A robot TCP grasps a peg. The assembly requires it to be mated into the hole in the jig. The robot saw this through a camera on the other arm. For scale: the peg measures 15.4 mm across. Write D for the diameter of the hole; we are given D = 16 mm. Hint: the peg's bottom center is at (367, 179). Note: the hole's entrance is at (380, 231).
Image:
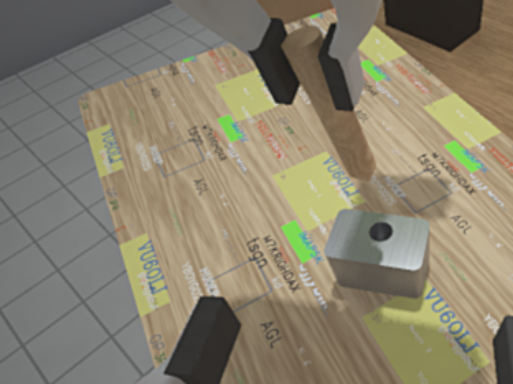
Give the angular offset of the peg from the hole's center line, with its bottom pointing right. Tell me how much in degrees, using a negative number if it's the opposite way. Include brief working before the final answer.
Bottom at (367, 179)
50 mm back along its center line: (327, 95)
If it were straight, that would be at (351, 94)
The difference has a component of 23.4 px left
At about 2.45 px/mm, that's 23.4 / 2.45 = 9.6 mm
Its tail end leans asin(9.6 / 50) = 11° that way, so its bottom points right
Answer: +11
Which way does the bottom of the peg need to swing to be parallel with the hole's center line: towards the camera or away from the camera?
away
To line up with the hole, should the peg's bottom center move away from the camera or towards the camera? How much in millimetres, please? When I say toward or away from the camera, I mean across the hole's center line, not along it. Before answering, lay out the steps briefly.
Bottom at (367, 179), hole at (380, 231)
Gap along the axis ≈ 53.1 mm
Pushed straight in, it lands at (378, 237)
Its miss has a component of 5.1 px towards the camera
Scale that way ≈ 1.25 px/mm
Offset = 5.1 / 1.25 = 4.1 mm
Answer: 4.1 mm away
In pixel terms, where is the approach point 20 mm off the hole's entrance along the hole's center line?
(377, 212)
